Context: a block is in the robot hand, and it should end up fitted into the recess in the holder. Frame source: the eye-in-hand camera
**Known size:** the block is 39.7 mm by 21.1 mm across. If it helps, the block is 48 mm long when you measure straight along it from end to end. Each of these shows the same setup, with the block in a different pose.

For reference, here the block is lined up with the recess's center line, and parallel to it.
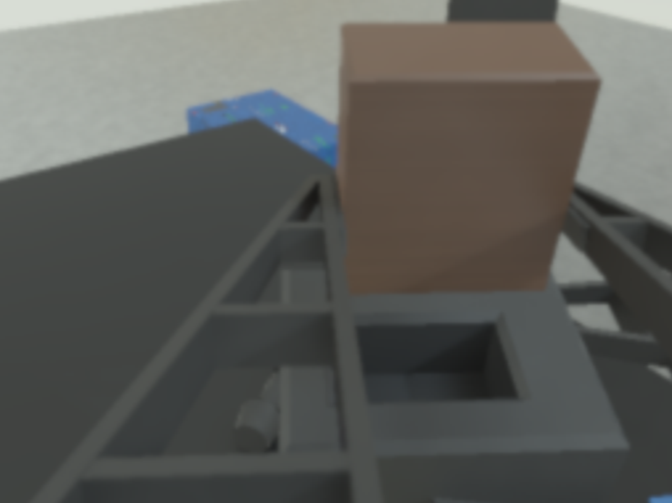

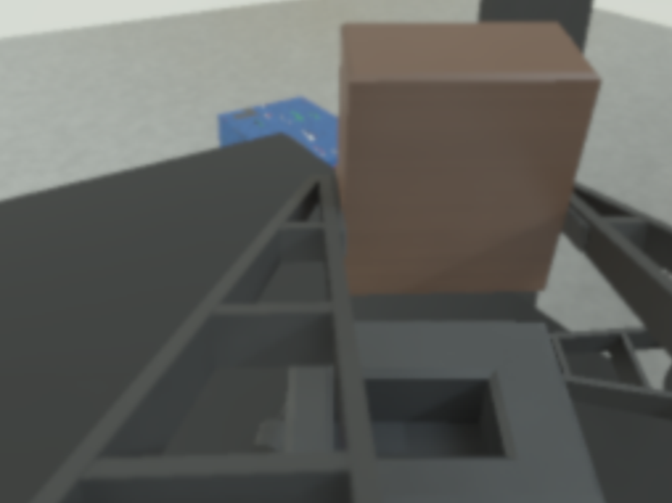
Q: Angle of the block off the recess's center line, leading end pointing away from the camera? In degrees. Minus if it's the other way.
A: 0

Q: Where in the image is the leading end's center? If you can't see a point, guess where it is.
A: (433, 258)

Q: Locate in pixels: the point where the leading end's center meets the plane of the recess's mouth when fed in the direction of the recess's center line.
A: (415, 410)

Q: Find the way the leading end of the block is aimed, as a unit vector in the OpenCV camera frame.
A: [-0.02, 0.82, 0.57]
